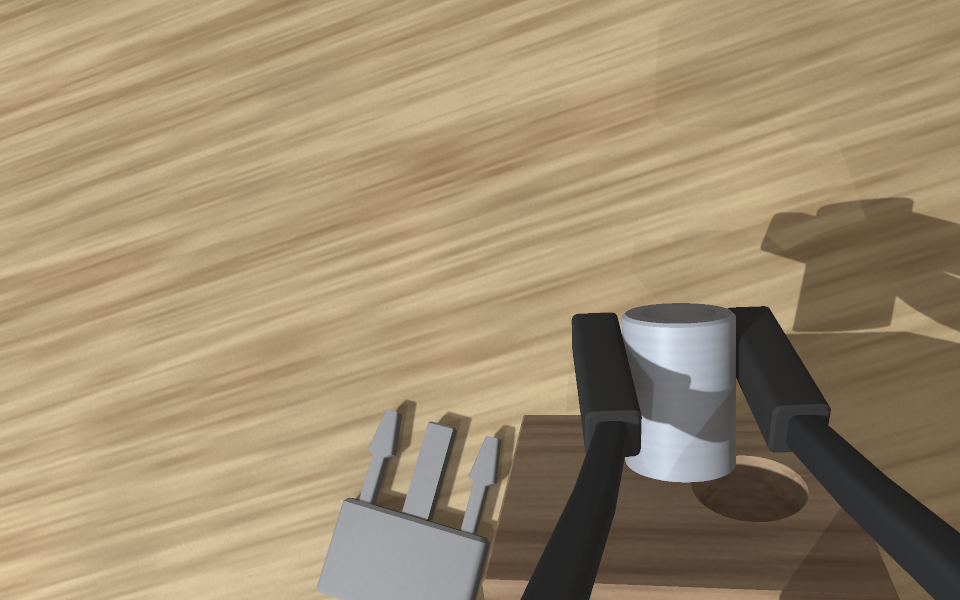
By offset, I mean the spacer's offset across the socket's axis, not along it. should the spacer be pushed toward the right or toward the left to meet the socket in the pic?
toward the right

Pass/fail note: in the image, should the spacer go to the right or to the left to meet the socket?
To the right

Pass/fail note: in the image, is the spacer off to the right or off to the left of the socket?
Off to the left

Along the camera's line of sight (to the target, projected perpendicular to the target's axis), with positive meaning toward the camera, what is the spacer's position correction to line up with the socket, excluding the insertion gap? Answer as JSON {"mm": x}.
{"mm": 1}

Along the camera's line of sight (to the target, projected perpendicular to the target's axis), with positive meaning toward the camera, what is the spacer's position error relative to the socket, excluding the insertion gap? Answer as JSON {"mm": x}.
{"mm": -1}

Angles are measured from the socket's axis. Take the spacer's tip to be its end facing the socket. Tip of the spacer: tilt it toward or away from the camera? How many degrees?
Away, 12°

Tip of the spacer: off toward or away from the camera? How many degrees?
Toward, 12°

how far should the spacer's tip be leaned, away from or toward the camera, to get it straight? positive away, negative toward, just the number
+12°
